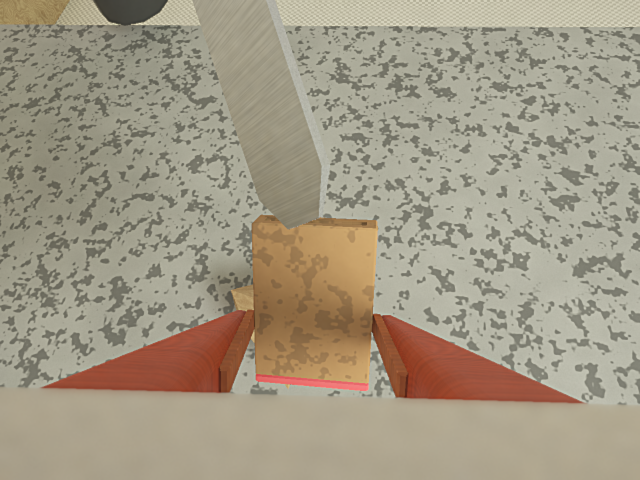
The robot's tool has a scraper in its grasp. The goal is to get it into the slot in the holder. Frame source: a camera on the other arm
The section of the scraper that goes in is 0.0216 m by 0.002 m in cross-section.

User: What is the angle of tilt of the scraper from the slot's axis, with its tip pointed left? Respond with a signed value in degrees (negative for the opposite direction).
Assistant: -19
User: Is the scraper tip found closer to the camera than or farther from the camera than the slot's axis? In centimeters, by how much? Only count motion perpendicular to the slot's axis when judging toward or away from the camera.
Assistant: closer, 1.24 cm
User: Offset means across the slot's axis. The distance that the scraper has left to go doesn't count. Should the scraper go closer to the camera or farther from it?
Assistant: Farther
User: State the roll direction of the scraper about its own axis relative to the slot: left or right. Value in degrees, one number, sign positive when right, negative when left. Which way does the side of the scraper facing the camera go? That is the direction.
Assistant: -41
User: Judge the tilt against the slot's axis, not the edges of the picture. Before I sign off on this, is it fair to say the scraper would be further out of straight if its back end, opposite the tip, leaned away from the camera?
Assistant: Yes
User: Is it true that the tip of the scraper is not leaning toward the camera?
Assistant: No
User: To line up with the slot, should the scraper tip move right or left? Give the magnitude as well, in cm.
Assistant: right, 0.23 cm
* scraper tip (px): (304, 223)
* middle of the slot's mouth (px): (315, 221)
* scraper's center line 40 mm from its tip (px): (238, 26)
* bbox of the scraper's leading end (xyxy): [288, 216, 322, 229]
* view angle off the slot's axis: 75°
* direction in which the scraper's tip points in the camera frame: [0.32, 0.95, 0.00]
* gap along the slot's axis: 0.28 cm
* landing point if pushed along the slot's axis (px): (304, 237)
